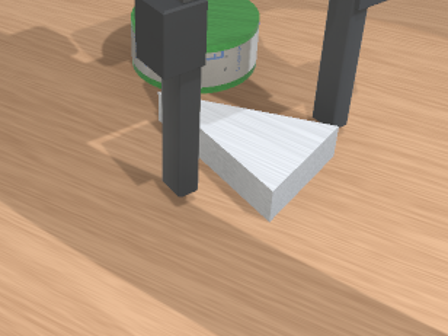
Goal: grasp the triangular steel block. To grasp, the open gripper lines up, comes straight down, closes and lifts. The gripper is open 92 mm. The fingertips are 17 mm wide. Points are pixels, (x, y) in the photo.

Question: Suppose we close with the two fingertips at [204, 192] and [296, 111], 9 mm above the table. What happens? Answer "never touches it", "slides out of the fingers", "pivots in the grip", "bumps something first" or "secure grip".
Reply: secure grip
